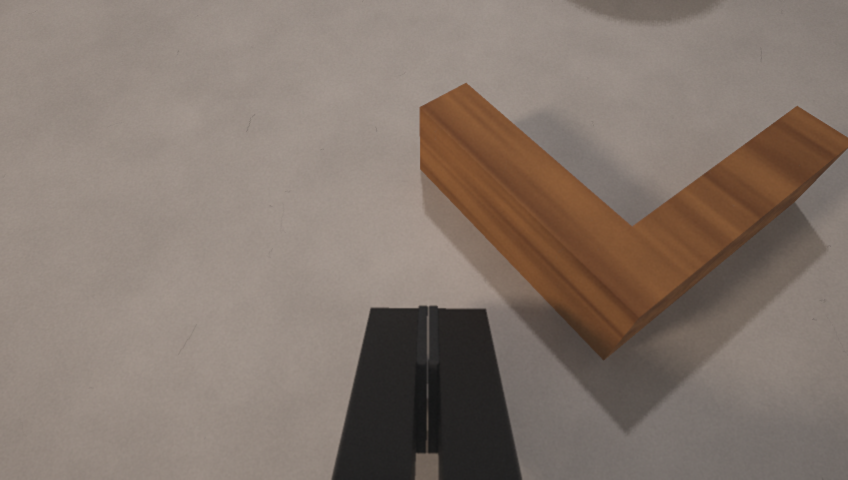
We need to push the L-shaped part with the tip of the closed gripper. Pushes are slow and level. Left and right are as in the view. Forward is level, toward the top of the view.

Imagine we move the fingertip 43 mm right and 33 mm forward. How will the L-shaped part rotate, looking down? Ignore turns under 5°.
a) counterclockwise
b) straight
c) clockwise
b

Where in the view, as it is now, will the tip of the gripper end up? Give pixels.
(585, 232)

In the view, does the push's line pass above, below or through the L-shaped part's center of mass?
Through it

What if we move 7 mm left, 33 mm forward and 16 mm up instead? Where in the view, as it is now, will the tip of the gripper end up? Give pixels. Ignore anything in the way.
(397, 199)

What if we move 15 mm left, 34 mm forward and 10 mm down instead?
(375, 246)
